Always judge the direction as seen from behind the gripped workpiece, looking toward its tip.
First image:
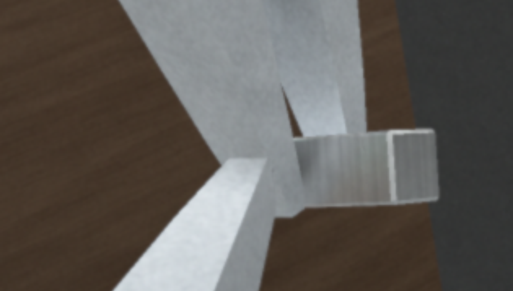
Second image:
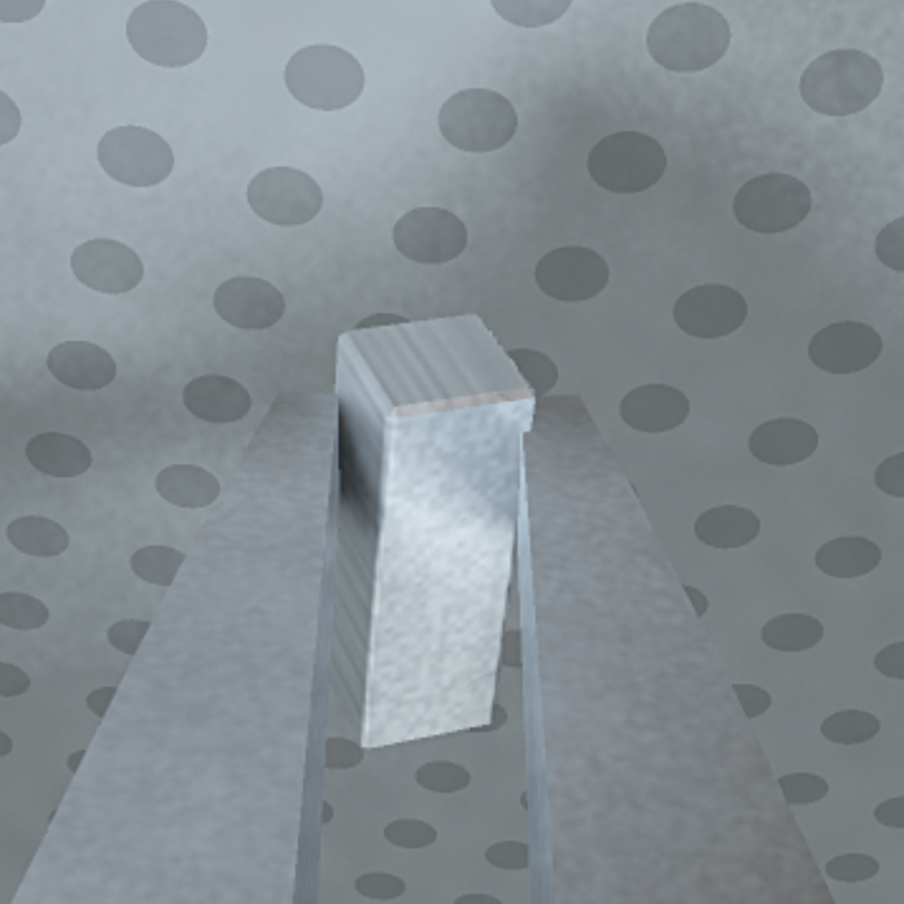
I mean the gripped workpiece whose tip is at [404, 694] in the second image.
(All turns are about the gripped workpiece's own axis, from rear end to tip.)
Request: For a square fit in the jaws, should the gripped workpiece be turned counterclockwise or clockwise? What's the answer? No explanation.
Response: clockwise
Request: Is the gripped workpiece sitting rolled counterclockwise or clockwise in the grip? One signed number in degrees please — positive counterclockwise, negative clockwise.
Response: 21
